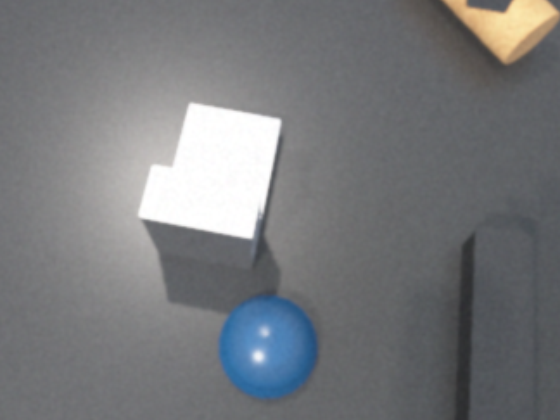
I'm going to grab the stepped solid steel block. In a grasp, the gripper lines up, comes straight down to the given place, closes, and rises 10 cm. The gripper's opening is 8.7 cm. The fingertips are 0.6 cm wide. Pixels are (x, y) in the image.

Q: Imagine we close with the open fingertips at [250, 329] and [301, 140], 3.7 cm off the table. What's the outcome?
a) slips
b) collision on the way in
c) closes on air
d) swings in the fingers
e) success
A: c
